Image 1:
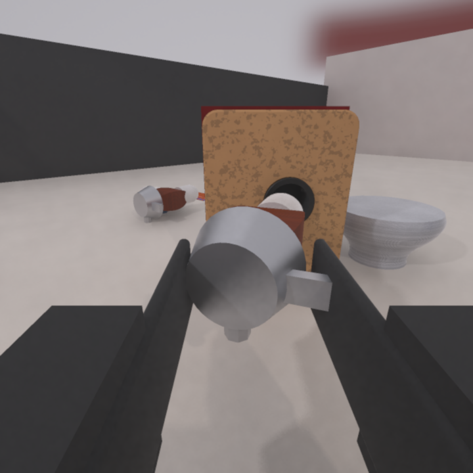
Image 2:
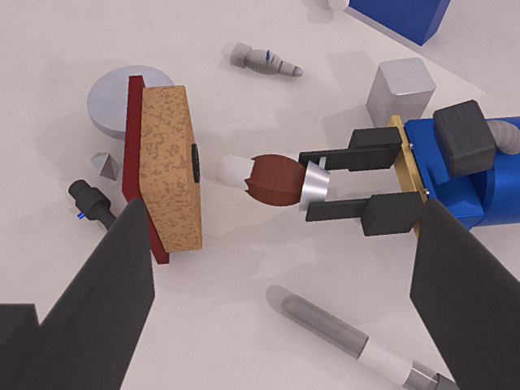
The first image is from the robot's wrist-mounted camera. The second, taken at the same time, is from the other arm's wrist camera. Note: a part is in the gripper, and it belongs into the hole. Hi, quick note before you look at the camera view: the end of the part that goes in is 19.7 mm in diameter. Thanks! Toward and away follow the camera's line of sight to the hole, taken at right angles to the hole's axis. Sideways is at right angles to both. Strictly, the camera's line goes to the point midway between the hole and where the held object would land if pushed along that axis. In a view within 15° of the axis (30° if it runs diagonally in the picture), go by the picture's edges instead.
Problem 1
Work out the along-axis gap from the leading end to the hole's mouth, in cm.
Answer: 1.30 cm
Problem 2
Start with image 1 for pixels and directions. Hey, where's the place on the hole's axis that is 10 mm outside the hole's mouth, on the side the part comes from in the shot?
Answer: [293, 209]
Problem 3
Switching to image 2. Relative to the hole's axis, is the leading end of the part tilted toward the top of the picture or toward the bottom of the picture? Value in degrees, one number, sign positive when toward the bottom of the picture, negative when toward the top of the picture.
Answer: -16
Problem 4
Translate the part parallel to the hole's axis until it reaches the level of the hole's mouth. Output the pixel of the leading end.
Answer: [198, 170]
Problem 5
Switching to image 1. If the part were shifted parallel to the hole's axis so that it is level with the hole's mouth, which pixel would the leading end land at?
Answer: [279, 204]
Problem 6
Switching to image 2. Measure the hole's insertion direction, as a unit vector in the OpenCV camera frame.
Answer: [-0.99, 0.08, -0.07]
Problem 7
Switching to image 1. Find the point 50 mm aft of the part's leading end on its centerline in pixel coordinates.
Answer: [252, 255]
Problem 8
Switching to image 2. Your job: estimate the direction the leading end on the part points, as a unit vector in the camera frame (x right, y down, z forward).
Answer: [-0.97, -0.21, 0.11]
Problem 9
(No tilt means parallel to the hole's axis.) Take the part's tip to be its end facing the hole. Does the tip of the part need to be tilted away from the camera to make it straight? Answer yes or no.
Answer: no
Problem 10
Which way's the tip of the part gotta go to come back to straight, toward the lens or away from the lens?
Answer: Toward
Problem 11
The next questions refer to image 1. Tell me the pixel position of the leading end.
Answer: [283, 211]
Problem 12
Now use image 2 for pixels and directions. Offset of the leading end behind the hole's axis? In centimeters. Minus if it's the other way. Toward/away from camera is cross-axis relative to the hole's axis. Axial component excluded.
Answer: -0.25
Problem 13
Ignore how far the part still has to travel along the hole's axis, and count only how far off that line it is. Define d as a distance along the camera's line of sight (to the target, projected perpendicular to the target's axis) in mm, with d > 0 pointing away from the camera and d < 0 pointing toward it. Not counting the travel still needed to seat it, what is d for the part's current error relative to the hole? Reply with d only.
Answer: -2.5
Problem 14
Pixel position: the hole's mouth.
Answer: [198, 163]
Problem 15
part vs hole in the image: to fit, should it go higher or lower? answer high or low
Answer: high
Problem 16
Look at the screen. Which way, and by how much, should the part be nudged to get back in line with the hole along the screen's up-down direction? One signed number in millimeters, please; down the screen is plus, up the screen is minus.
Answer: -4.5 mm
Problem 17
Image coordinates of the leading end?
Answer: [218, 168]
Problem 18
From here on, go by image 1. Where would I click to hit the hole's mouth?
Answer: [289, 203]
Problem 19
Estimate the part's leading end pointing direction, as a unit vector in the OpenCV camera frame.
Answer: [0.33, -0.34, 0.88]
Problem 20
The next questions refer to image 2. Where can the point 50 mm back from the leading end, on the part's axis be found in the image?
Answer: [295, 184]
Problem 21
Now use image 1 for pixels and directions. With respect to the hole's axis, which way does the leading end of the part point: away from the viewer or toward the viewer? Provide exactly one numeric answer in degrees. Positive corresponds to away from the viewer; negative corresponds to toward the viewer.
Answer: 11
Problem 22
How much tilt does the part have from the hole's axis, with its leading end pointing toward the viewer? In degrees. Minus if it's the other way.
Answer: -11
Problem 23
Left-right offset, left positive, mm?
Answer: 4.6 mm
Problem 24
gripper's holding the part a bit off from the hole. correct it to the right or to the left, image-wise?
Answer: to the right
